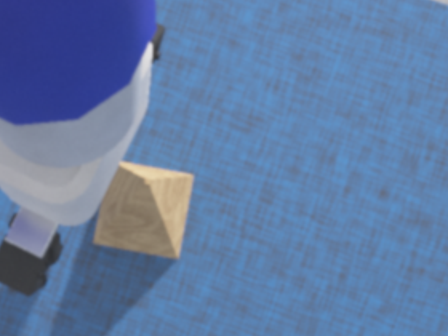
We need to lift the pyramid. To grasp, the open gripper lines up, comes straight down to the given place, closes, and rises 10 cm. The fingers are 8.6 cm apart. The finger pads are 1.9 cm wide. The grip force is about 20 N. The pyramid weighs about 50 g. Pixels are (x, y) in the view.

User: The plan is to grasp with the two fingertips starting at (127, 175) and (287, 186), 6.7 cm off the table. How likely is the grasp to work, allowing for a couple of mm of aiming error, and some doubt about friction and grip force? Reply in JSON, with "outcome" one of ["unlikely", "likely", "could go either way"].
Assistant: {"outcome": "could go either way"}
